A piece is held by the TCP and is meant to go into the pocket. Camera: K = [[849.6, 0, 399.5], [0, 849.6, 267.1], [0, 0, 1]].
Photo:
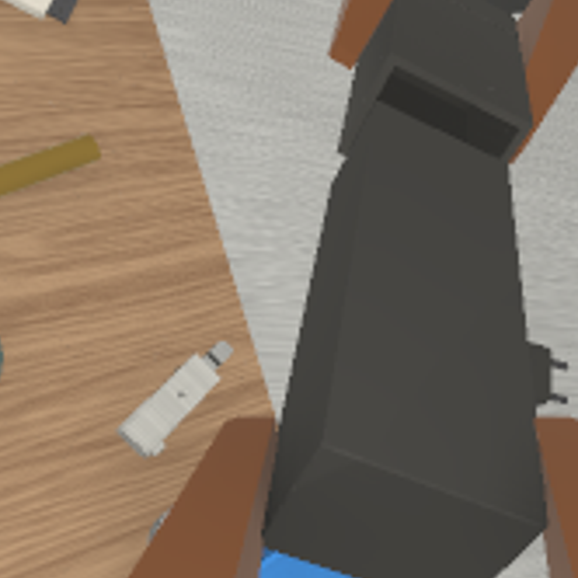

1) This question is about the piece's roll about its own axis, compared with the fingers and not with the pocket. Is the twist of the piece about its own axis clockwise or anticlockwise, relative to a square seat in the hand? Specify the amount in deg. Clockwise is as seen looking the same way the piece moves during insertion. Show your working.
Across its leading end, its midline runs from x=353, y=142 to x=481, y=202
Square in the fingers, that would run from x=346, y=171 to x=491, y=174
So it's rolled about 27° clockwise
Answer: 27° clockwise
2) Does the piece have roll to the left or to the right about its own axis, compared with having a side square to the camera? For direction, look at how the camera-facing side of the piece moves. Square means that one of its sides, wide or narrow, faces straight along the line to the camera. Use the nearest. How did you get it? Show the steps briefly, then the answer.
Across its leading end, its midline runs from x=353, y=142 to x=481, y=202
Square to the camera, that would run from x=346, y=169 to x=491, y=177
So it's rolled about 25° to the right
Answer: right
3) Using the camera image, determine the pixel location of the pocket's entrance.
x=433, y=139
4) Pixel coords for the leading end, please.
x=418, y=173
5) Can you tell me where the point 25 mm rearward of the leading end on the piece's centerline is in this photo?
x=413, y=258
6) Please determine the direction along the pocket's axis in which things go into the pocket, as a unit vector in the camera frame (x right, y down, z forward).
[0.05, -0.60, 0.80]
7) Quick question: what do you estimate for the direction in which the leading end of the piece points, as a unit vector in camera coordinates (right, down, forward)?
[0.05, -0.60, 0.80]
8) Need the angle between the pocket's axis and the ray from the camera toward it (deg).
28
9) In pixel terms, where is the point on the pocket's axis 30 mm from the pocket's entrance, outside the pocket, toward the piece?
x=430, y=230
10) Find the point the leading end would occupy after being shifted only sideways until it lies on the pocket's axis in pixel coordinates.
x=432, y=177
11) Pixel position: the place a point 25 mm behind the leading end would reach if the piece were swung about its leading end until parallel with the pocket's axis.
x=413, y=258
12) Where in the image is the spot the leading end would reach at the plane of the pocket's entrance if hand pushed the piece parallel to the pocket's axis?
x=420, y=135
